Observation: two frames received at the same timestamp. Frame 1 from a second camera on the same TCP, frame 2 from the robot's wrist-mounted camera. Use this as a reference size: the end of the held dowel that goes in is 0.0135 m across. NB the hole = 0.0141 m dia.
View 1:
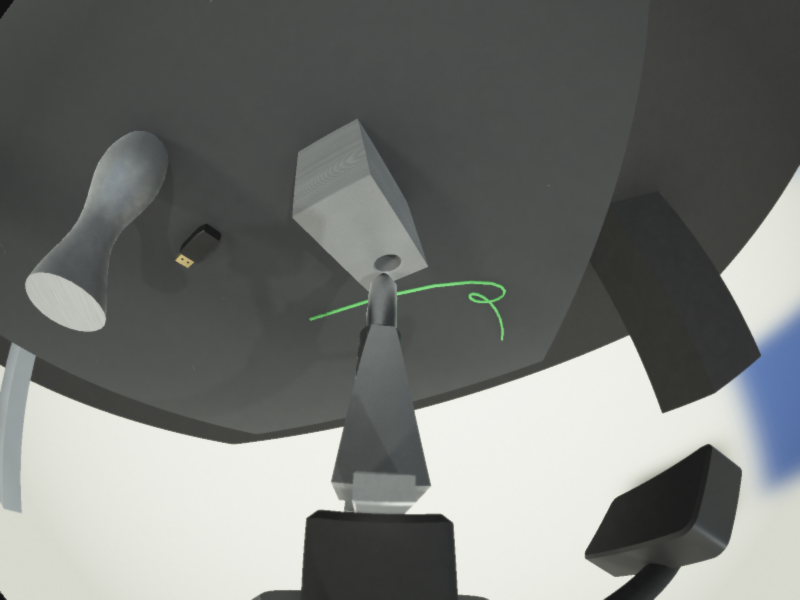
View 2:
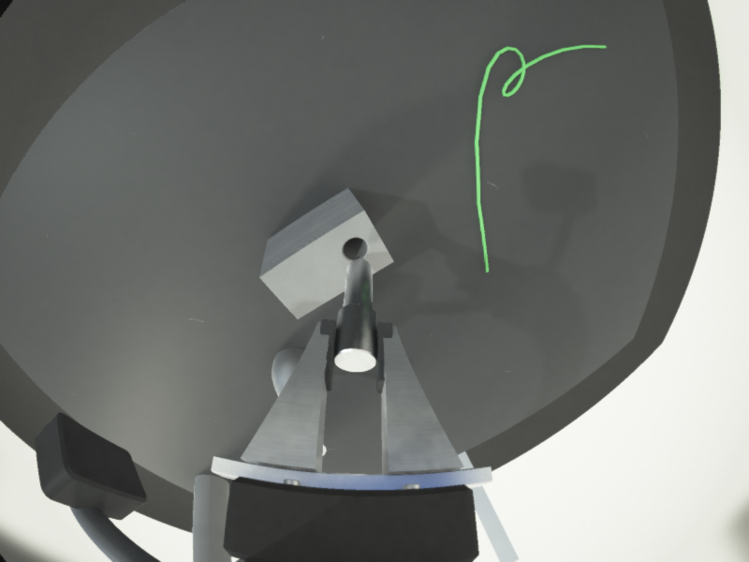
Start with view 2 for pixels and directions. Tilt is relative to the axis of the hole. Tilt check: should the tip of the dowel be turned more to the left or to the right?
left

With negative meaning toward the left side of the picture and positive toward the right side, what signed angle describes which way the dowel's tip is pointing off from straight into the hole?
+17°

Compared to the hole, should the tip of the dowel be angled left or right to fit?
Left.

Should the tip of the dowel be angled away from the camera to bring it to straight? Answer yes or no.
yes

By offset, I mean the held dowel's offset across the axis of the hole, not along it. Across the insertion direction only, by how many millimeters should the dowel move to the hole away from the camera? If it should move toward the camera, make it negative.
-3.6 mm

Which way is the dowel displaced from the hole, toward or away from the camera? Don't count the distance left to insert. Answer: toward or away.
away

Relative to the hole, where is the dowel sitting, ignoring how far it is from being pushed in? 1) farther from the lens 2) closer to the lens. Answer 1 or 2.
1
